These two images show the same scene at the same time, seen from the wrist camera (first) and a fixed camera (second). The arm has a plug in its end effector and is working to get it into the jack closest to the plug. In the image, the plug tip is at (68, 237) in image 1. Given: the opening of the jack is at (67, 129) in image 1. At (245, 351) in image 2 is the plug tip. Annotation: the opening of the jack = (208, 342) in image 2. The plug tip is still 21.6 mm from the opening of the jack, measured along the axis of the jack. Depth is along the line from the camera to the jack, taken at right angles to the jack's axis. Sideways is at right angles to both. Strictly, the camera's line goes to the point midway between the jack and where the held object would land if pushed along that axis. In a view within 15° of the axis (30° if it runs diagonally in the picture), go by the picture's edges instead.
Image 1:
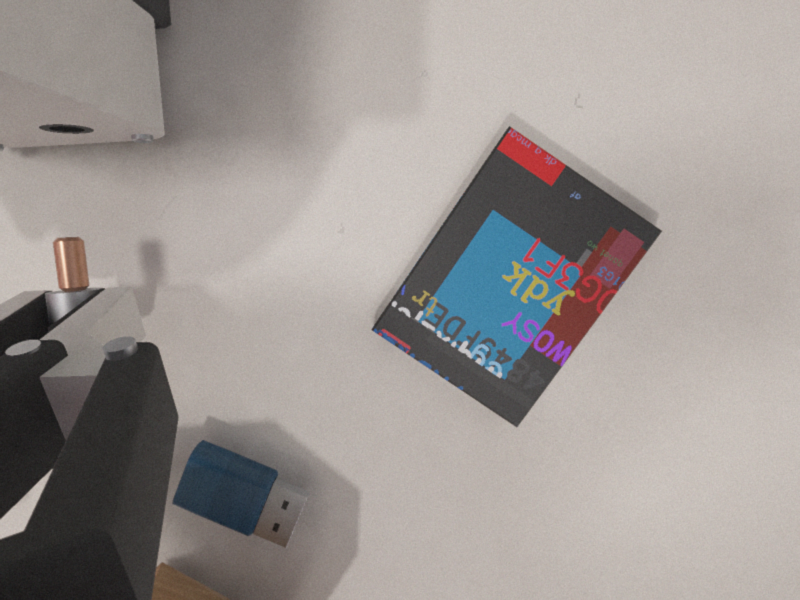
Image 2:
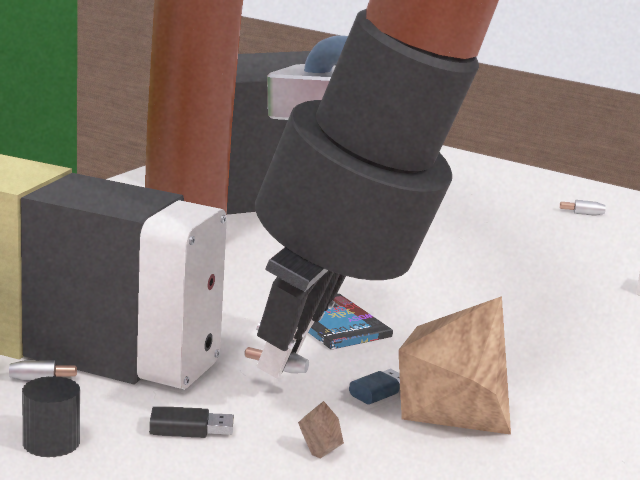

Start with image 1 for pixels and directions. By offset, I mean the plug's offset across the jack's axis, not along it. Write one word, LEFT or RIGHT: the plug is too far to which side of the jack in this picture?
LEFT
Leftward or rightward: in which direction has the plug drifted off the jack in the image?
Leftward
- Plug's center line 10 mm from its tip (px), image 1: (74, 285)
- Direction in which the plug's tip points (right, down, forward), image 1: [-0.06, -0.99, -0.11]
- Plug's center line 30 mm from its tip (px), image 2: (301, 365)
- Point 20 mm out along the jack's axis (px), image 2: (244, 350)
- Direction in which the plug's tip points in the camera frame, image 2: [-0.93, -0.19, 0.31]
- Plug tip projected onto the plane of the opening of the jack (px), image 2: (206, 342)
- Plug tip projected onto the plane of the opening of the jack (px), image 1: (55, 128)
